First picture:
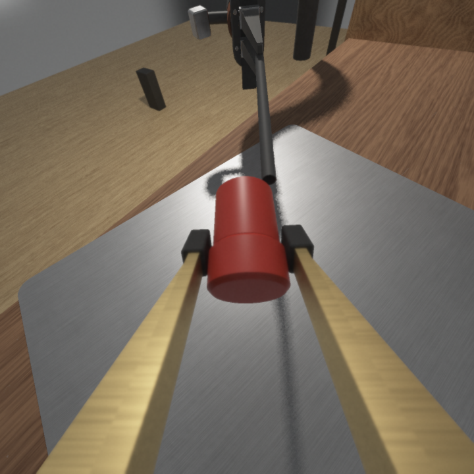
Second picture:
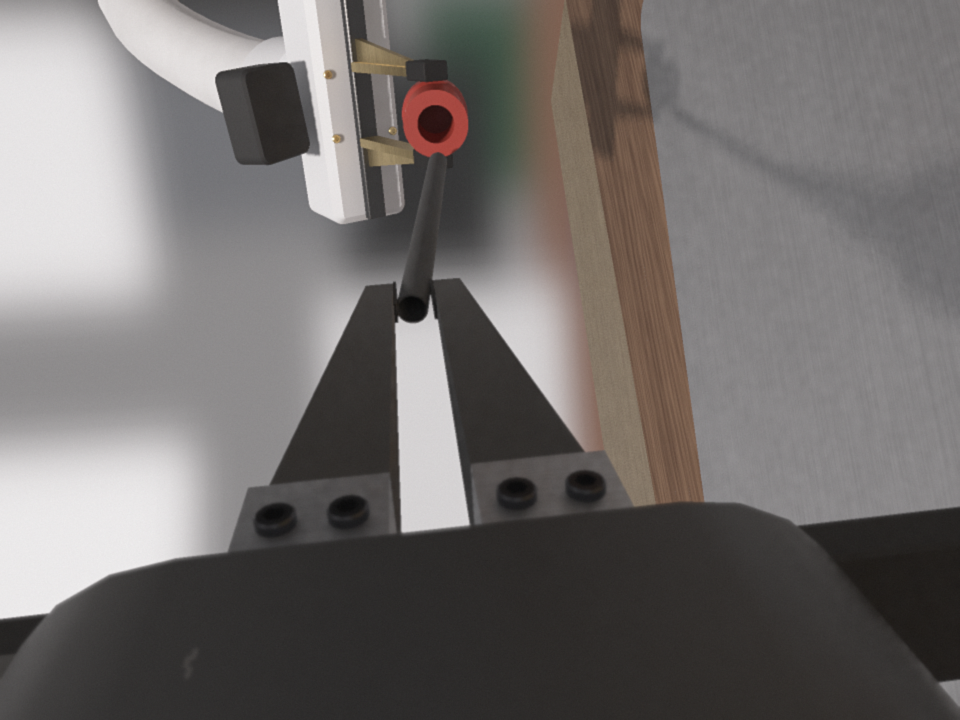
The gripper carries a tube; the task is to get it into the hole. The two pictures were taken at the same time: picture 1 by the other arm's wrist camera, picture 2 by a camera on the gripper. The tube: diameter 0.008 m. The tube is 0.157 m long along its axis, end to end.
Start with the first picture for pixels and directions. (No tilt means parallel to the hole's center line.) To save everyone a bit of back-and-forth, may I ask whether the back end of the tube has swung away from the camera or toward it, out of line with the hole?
Toward
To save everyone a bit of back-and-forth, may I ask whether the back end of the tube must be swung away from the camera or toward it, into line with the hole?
Away
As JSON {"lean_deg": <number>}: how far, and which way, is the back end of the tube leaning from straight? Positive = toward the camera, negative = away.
{"lean_deg": 3.2}
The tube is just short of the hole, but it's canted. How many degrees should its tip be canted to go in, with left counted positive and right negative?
-2.6°
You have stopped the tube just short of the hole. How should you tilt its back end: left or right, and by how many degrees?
Left, 2.6°
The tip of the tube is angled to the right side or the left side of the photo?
It is angled to the left side.
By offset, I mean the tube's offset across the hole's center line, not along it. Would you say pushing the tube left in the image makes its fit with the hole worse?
No
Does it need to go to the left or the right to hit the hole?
left
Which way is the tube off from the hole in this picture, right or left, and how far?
Right, 14 mm
